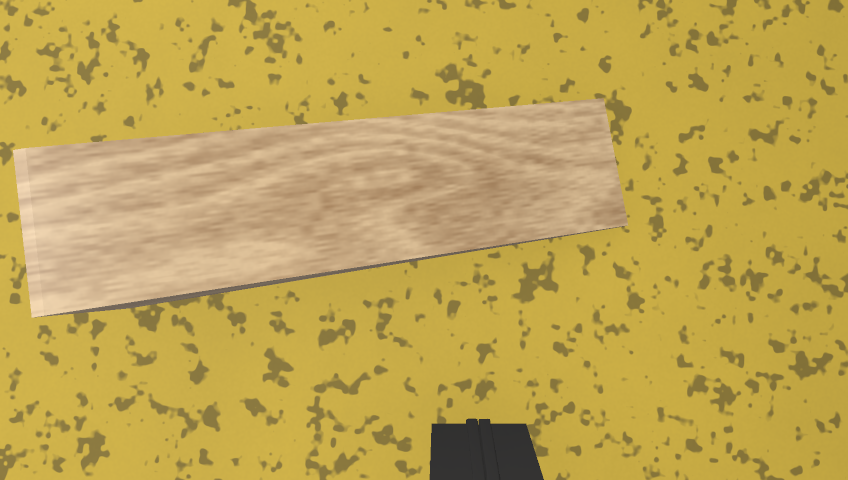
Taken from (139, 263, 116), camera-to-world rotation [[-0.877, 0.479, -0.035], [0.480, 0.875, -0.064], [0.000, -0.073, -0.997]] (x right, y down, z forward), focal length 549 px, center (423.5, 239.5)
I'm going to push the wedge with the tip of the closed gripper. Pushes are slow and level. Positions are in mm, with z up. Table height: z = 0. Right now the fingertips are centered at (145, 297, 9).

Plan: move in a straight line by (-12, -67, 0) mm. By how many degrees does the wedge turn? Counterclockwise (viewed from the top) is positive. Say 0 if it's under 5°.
42
